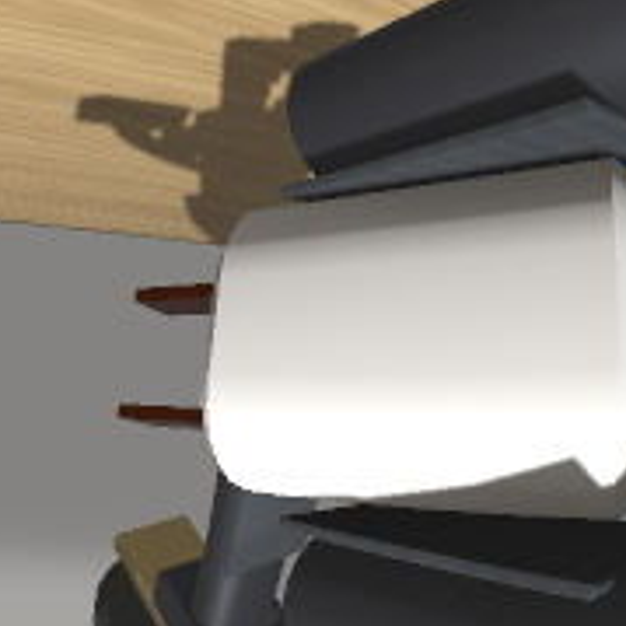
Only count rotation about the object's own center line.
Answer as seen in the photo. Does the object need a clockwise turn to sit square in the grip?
No

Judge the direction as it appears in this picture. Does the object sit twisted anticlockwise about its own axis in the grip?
No

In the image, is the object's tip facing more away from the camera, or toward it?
Away

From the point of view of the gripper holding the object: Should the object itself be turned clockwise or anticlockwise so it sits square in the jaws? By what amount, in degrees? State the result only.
Anticlockwise, 12 deg
